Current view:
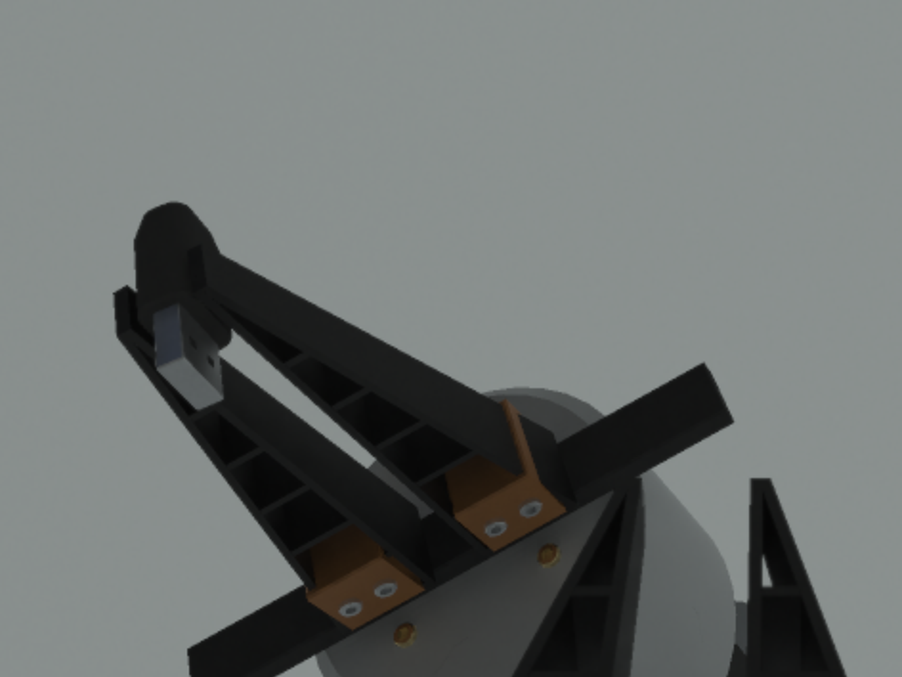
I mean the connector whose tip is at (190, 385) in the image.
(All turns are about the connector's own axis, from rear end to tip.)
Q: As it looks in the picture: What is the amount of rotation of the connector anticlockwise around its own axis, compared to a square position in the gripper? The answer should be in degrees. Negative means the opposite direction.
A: -7
